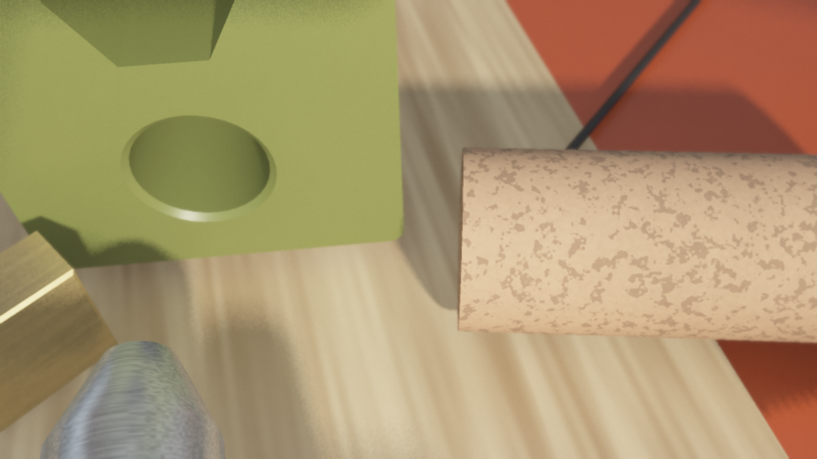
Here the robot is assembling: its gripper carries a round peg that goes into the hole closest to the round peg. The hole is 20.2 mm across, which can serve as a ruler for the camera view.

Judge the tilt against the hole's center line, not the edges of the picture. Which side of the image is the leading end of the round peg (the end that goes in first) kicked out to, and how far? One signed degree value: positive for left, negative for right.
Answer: 5°
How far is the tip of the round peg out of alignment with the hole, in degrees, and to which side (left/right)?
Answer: 5 degrees, left
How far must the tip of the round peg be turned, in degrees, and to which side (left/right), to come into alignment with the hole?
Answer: 5 degrees, right
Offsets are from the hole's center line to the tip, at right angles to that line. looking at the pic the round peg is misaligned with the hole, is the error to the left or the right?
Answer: to the left
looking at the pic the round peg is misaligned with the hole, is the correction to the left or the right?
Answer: to the right
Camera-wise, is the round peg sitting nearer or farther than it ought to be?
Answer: farther
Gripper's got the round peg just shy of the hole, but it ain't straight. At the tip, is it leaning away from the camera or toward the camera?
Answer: Away
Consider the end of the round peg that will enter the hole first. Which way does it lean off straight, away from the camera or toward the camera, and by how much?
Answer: Away from the camera, 2°
